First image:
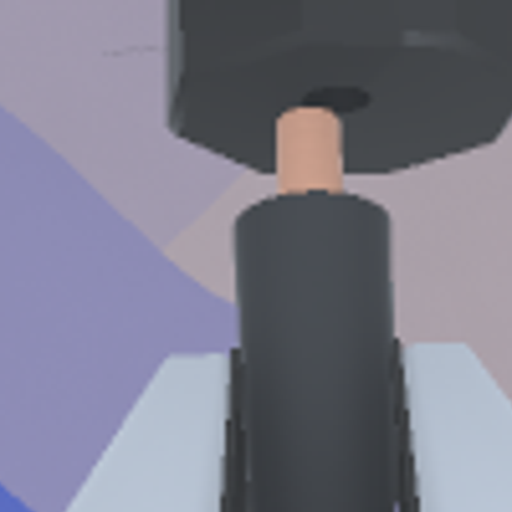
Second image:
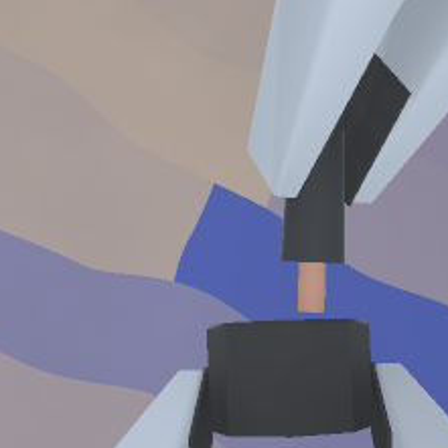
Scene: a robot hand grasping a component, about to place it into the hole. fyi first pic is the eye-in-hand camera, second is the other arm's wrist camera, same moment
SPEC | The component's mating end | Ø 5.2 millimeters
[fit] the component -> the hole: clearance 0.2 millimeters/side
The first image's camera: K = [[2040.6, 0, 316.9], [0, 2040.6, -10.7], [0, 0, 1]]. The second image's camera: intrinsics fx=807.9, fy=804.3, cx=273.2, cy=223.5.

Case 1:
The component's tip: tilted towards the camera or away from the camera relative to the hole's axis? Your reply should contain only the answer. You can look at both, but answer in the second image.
away
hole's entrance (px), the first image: [336, 100]
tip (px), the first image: [307, 122]
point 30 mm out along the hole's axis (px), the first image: [355, 472]
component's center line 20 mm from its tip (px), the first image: [317, 354]
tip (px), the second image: [310, 311]
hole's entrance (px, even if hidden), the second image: [300, 321]
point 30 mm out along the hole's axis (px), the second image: [294, 167]
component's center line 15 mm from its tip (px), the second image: [313, 233]
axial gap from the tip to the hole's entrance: 1.9 mm
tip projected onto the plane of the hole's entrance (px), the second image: [311, 321]
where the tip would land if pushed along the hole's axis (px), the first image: [306, 101]
